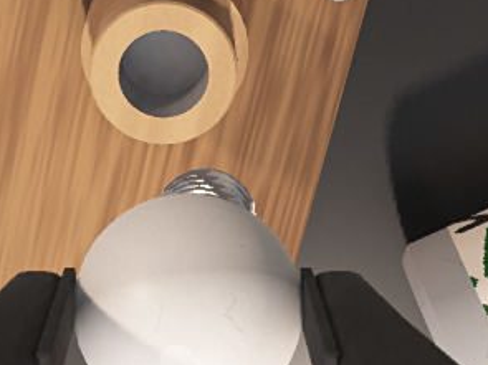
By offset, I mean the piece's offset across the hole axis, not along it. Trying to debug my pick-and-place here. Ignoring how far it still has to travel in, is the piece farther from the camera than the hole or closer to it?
Farther

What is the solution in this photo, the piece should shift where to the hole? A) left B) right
A

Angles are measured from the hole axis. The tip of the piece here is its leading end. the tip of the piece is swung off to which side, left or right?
right

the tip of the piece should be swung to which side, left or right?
left

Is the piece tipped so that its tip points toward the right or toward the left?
Its tip points toward the right.
